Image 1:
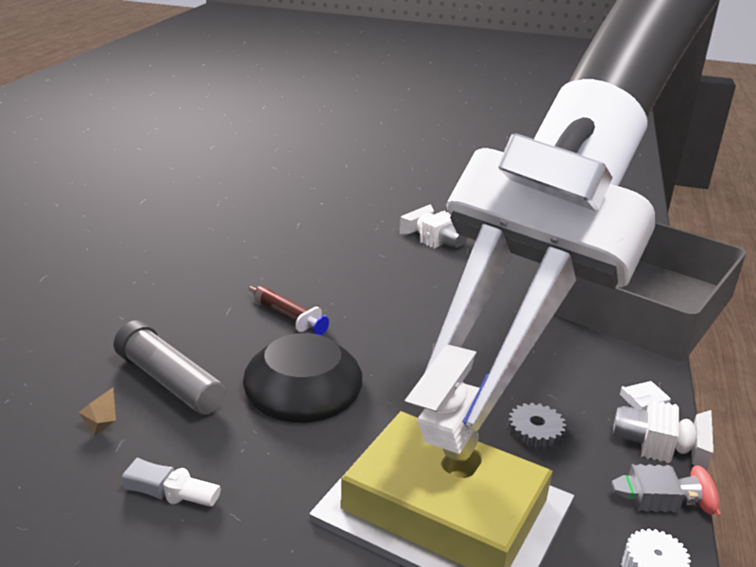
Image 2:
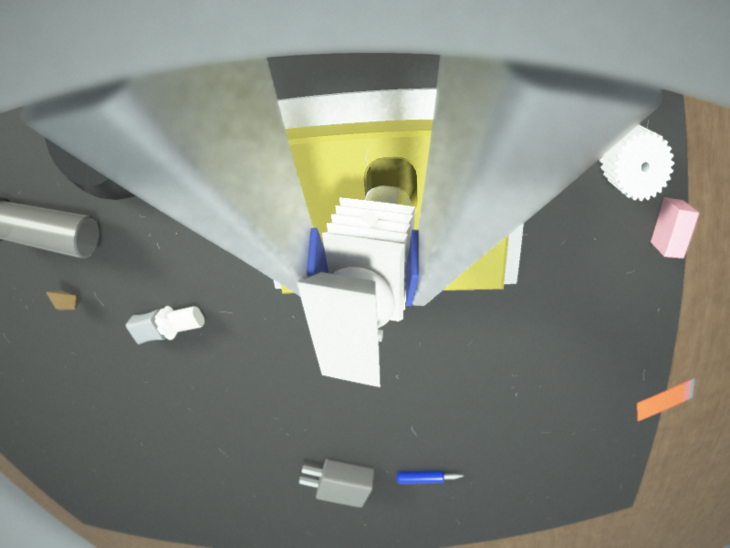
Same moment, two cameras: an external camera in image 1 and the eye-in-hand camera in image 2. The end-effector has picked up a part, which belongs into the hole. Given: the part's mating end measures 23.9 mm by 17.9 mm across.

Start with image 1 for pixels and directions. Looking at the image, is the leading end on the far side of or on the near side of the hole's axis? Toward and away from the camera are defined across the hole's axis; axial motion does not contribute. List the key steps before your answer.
Image 1: leading end at (462, 448), hole at (462, 461)
Image 2: leading end at (390, 206), hole at (392, 190)
Let g be the gap along the axis, d the offset away from image 1's camera, and s the offset to the right in image 1
s ≈ -1.1 mm
In image 1 it looks 7.8 mm out along the axis: 0.75 g + 0.67 d = 7.8
In image 2 it looks 6.4 mm out along the axis: 0.35 g - 0.83 d - 0.44 s = 6.4
Solving: g = 12.2 mm, d = -2.0 mm
=> Near side
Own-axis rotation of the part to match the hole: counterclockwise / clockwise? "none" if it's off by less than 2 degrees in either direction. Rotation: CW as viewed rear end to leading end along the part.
Counterclockwise
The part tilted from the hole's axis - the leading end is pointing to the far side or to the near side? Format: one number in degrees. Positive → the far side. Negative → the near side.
10
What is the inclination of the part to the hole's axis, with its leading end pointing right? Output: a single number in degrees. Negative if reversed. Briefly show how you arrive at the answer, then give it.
Leading end at (462, 448)
50 mm back along its center line: (446, 393)
If it were straight, that would be at (470, 384)
The difference has a component of 22.4 px left
At about 1.7 px/mm, that's 22.4 / 1.7 = 13.2 mm
Its rear end leans asin(13.2 / 50) = 15° that way, so its leading end points right
=> 15
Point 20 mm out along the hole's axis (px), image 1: (465, 437)
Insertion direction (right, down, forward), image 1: [-0.05, 0.87, 0.50]
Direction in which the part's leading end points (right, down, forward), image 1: [0.25, 0.77, 0.59]
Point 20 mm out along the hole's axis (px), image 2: (390, 208)
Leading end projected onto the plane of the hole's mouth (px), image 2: (391, 195)
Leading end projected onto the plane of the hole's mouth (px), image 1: (460, 463)
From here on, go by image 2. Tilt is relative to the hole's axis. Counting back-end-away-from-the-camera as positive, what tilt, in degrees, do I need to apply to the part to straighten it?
-16 degrees
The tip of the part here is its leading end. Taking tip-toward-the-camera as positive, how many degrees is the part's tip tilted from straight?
16 degrees
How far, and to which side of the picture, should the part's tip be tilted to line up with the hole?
9° to the left
